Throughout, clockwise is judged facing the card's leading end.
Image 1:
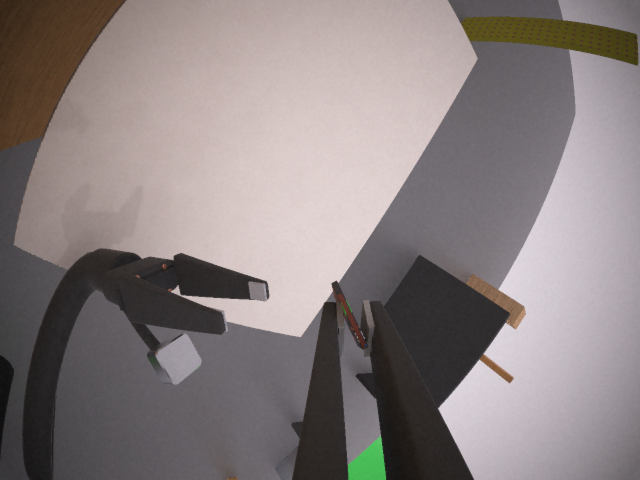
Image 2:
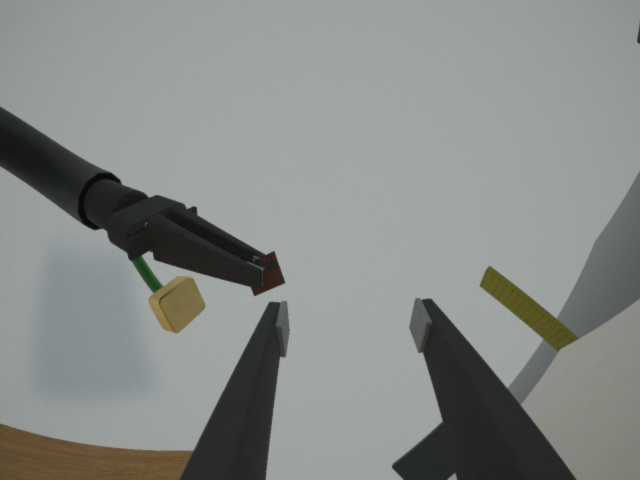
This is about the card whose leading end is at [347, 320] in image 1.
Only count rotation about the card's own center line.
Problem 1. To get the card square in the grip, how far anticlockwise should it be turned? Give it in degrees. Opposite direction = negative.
24
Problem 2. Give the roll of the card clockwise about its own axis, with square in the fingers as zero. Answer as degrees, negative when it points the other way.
24
